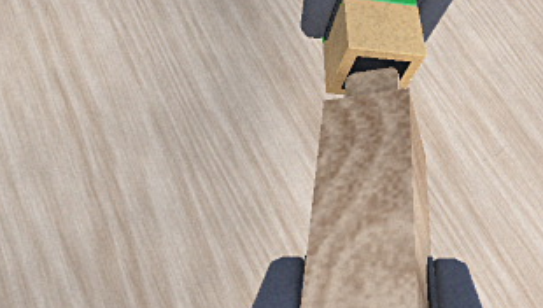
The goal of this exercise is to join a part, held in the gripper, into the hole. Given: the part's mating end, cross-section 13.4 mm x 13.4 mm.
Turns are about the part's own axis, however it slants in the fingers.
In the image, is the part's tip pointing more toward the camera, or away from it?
away
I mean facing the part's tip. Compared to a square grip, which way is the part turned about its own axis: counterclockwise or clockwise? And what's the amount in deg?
clockwise, 13°
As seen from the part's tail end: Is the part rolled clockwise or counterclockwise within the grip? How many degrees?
counterclockwise, 13°
